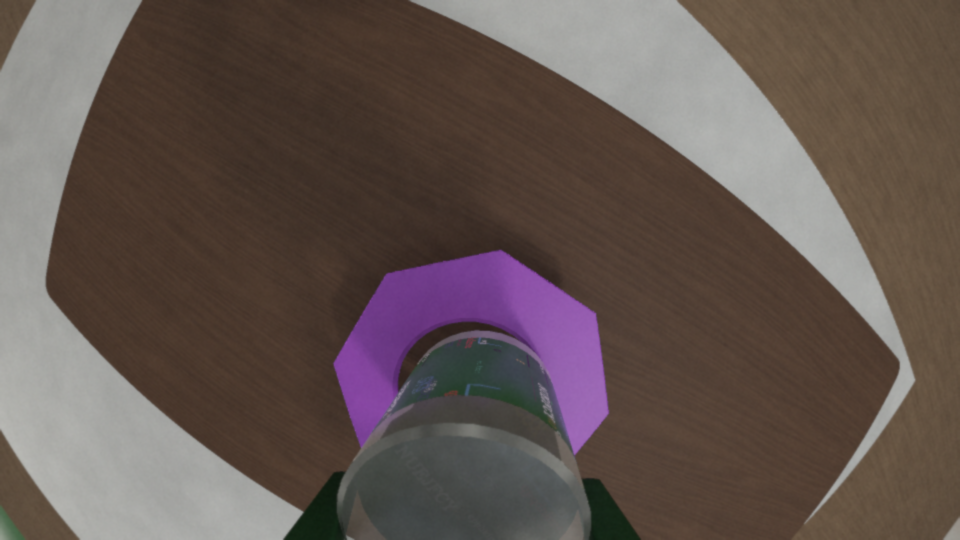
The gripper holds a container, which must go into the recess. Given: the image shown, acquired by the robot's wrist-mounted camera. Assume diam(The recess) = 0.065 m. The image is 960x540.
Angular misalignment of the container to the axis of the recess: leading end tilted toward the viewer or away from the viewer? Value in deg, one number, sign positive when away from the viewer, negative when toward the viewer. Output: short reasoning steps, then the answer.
If it were straight, the container would be seen about 25° from end-on
It's seen about 23° from end-on
Its rear end leans 25 - 23 = 2° toward the viewer, so its leading end points away from the viewer
Answer: 2

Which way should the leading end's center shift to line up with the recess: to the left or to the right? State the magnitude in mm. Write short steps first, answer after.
Leading end at (481, 399), recess at (469, 392)
Gap along the axis ≈ 6.3 mm
Pushed straight in, it lands at (481, 393)
Its miss has a component of 12.4 px to the right
Scale that way ≈ 2.26 px/mm
Offset = 12.4 / 2.26 = 5.5 mm
Answer: 5.5 mm left
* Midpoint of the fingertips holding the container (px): (466, 486)
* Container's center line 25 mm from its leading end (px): (477, 424)
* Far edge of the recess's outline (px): (465, 453)
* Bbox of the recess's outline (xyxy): [396, 322, 541, 453]
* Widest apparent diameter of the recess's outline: 145 px
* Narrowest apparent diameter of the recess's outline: 131 px
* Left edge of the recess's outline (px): (396, 387)
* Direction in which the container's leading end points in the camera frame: [0.06, -0.09, 0.99]
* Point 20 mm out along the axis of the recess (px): (467, 412)
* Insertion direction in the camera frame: [0.01, -0.12, 0.99]
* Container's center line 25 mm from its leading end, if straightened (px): (480, 426)
